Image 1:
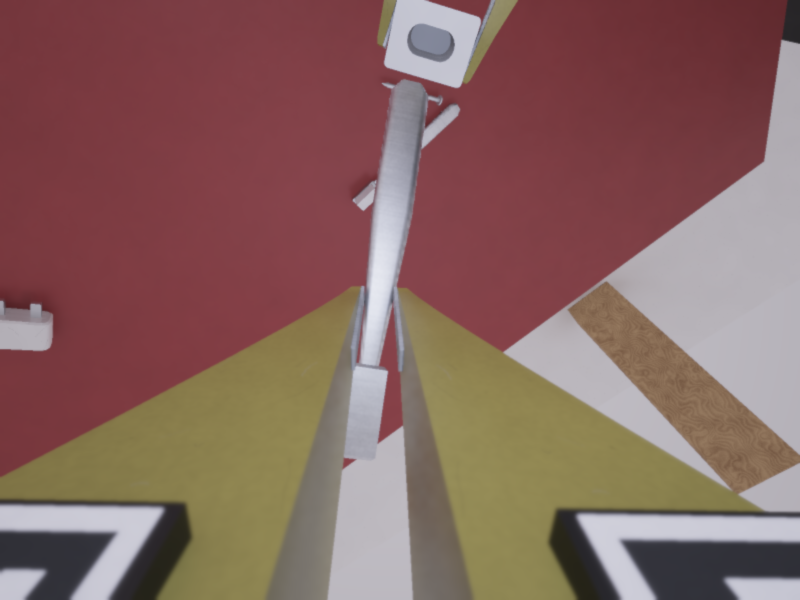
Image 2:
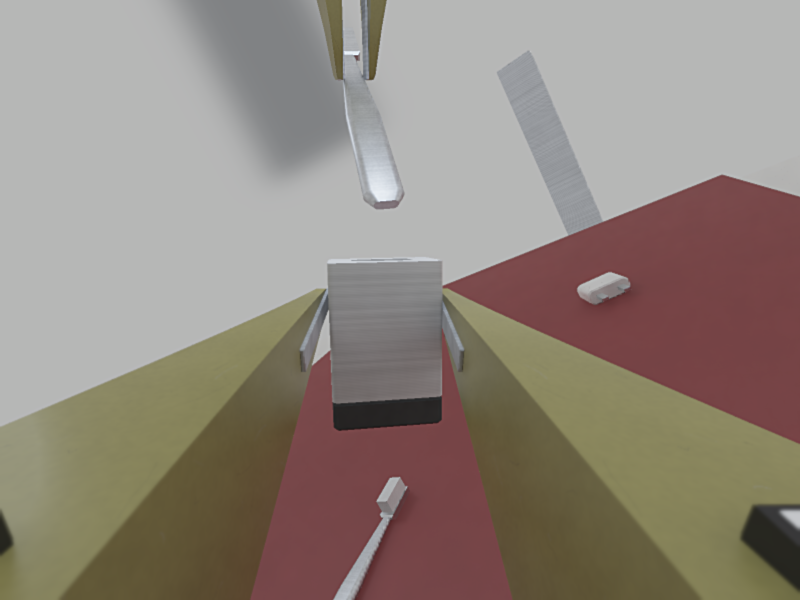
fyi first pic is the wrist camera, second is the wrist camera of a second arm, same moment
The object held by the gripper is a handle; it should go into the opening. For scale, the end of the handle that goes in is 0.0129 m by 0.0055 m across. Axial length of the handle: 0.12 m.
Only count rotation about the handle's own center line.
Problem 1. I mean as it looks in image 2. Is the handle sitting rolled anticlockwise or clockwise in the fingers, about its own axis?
anticlockwise
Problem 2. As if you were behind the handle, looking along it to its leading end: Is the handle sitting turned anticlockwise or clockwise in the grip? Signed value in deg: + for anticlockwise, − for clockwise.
-6.2
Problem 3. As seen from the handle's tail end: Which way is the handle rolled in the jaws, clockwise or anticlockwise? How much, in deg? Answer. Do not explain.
clockwise, 6.2 degrees
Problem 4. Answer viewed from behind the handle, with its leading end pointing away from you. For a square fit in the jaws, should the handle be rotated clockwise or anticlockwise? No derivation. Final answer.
anticlockwise
